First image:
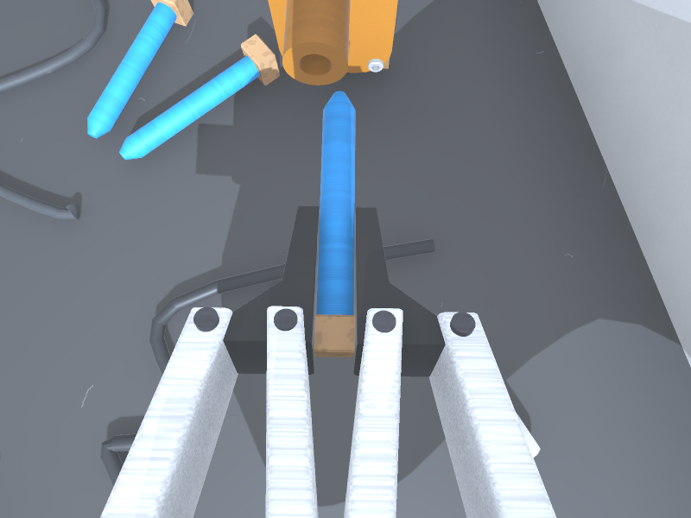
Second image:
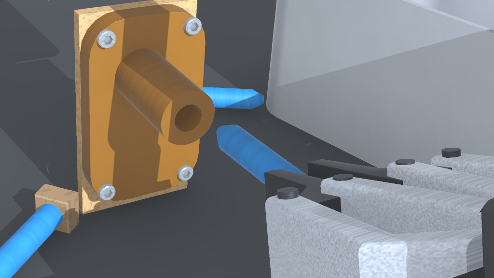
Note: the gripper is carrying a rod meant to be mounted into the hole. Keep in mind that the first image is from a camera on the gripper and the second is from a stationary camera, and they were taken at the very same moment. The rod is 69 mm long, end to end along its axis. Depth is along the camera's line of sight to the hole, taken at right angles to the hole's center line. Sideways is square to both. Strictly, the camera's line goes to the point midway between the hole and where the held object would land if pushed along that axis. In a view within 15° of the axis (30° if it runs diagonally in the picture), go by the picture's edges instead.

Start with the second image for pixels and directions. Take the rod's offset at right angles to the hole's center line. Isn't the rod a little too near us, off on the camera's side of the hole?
No
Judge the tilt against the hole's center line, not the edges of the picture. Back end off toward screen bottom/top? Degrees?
Toward screen top, 3°
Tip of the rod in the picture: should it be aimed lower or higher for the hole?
higher
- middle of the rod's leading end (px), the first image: (339, 95)
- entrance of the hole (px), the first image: (315, 65)
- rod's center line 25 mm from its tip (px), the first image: (337, 178)
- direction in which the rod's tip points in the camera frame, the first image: [0.02, -0.95, 0.30]
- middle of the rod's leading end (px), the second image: (221, 131)
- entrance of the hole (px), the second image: (188, 118)
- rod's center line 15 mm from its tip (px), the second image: (249, 152)
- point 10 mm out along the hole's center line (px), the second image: (204, 133)
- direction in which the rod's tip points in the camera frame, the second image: [-0.54, -0.40, 0.74]
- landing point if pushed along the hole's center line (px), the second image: (208, 119)
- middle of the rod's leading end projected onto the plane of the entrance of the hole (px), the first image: (340, 69)
